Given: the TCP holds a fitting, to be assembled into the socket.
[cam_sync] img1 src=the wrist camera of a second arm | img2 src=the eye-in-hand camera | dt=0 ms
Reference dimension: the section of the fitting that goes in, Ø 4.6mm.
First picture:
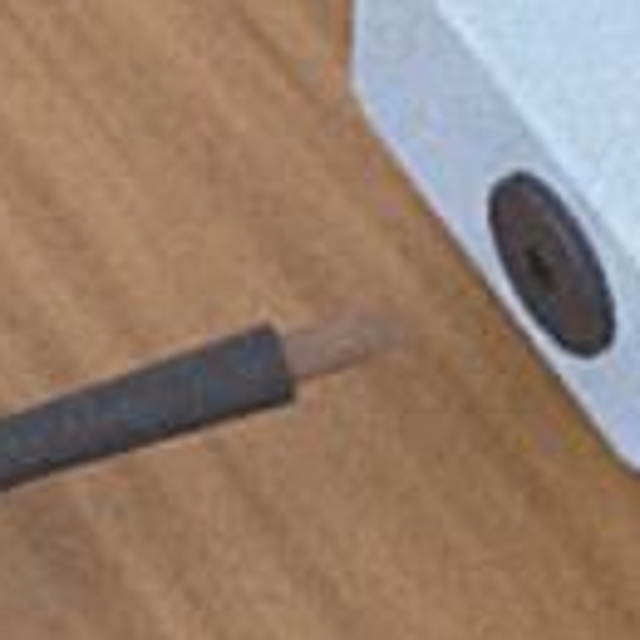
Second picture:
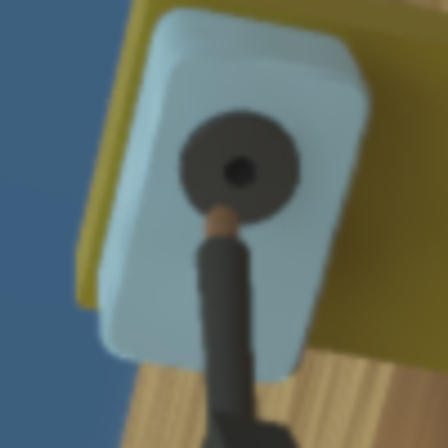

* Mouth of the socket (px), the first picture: (540, 271)
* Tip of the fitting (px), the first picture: (388, 326)
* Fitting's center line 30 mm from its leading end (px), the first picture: (48, 438)
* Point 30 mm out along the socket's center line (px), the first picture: (243, 428)
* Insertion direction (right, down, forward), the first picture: [0.83, -0.45, 0.32]
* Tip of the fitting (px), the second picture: (220, 213)
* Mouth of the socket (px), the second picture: (240, 172)
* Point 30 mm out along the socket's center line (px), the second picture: (266, 269)
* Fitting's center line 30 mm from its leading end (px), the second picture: (229, 361)
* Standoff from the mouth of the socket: 15.8 mm
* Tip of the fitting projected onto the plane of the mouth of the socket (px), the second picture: (210, 166)
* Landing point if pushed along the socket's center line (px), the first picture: (544, 244)

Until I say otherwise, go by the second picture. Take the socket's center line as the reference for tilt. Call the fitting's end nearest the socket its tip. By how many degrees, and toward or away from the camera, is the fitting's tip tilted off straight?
8 degrees, toward the camera.

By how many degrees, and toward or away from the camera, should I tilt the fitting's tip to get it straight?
8 degrees, away from the camera.

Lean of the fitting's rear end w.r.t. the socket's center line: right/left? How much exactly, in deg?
Left, 5 deg

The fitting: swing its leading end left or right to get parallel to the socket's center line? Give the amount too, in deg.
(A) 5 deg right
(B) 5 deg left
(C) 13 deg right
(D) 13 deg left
B

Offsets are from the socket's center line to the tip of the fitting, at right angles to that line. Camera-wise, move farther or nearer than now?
Farther

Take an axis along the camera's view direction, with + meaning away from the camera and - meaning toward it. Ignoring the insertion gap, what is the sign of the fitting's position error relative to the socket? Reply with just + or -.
-
